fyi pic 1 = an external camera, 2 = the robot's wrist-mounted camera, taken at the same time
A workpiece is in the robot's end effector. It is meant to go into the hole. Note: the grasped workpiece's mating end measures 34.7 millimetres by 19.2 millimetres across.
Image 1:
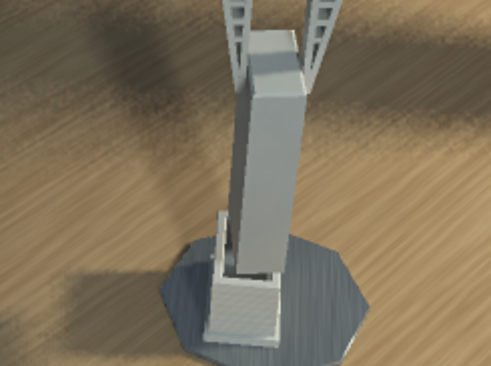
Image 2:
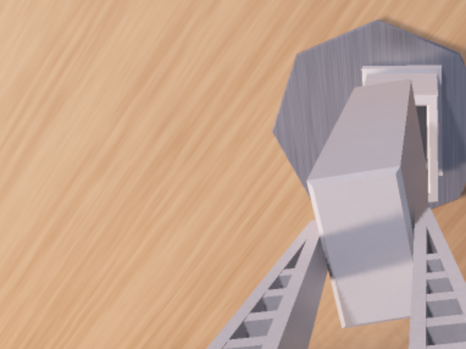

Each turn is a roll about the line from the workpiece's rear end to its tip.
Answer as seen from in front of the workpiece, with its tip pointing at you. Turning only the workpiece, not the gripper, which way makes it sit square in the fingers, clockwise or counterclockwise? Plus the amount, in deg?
3° counterclockwise
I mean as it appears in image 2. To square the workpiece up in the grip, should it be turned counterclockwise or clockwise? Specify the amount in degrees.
3° clockwise
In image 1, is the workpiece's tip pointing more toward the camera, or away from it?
away
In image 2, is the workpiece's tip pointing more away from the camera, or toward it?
away
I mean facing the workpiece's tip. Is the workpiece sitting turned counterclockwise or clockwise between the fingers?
clockwise
